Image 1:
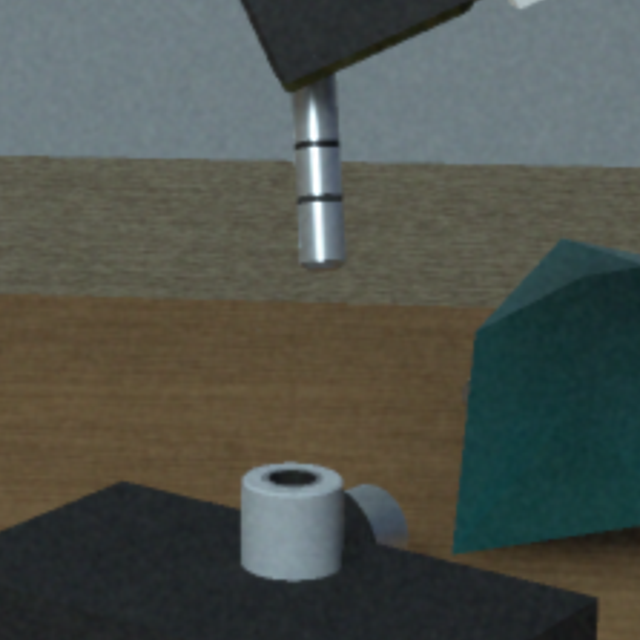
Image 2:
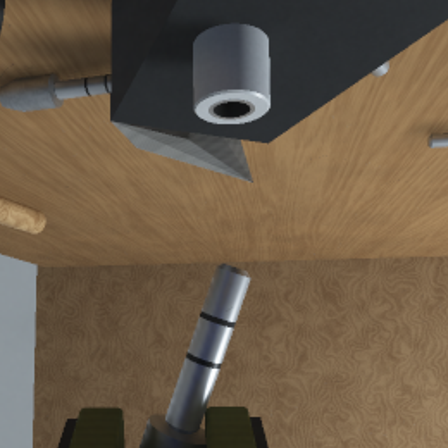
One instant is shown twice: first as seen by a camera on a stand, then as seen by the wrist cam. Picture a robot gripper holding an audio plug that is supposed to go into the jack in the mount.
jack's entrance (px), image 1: (292, 478)
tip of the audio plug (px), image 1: (323, 269)
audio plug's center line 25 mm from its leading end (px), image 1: (313, 89)
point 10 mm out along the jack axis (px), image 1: (293, 410)
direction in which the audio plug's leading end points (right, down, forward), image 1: [0.04, 1.00, -0.09]
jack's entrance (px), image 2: (231, 109)
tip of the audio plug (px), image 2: (235, 267)
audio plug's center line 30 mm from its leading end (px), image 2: (180, 428)
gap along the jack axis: 30.3 mm
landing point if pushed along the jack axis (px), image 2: (232, 100)
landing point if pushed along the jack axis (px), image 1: (320, 480)
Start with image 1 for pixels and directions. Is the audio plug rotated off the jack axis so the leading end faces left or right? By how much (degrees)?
right, 4°
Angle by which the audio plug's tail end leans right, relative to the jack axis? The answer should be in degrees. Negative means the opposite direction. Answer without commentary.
-4
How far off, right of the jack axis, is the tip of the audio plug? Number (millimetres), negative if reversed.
3.9
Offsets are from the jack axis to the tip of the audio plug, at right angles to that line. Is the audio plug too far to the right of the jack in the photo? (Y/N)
Y
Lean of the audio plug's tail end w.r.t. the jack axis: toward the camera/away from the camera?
away
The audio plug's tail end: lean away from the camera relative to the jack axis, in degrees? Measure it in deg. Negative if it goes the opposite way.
20
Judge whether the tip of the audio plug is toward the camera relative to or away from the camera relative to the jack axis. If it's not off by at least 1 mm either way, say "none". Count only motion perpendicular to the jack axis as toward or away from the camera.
none
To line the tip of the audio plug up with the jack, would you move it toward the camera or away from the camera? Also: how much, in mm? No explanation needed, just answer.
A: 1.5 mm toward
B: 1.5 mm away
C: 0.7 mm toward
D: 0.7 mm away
D
